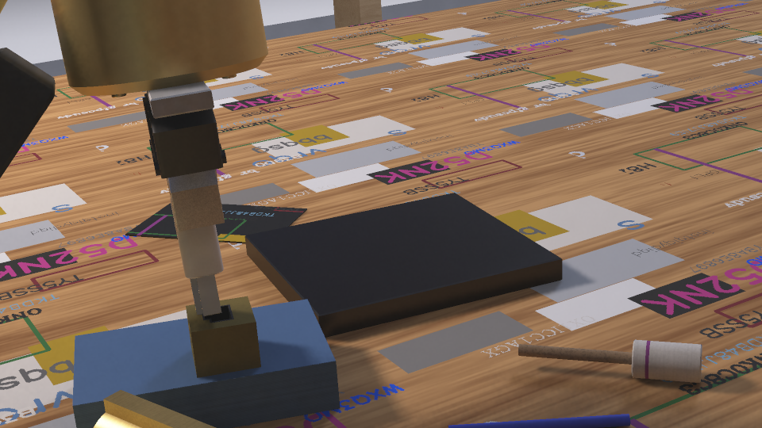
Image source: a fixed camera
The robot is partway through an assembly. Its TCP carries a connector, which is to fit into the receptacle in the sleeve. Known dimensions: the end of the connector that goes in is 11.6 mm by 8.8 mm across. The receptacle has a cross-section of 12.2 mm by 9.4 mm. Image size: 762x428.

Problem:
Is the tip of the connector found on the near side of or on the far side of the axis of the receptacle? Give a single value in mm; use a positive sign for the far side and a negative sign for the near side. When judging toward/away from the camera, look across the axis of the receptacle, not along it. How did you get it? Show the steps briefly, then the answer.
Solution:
Leading end at (211, 310), receptacle at (220, 313)
Gap along the axis ≈ 2.4 mm
Pushed straight in, it lands at (212, 316)
Its miss has a component of 1.7 px to the near side
Scale that way ≈ 1.12 px/mm
Offset = 1.7 / 1.12 = 1.5 mm
Answer: -1.5
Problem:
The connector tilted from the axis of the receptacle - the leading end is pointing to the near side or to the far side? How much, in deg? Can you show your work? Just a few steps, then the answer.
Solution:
Leading end at (211, 310)
30 mm back along its center line: (196, 232)
If it were straight, that would be at (201, 234)
The difference has a component of 3.6 px to the far side
At about 0.95 px/mm, that's 3.6 / 0.95 = 3.8 mm
Its rear end leans asin(3.8 / 30) = 7° that way, so its leading end points to the near side
Answer: Near side, 7 degrees
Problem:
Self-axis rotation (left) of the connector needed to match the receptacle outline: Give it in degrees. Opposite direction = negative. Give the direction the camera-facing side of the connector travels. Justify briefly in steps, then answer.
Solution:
Across its leading end, its midline runs from (199, 312) to (223, 308)
Matched to the receptacle, that would run from (199, 312) to (223, 308)
So it's rolled about 0°
Answer: 0
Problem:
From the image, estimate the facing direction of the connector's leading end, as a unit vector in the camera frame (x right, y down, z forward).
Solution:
[0.14, 0.96, 0.23]
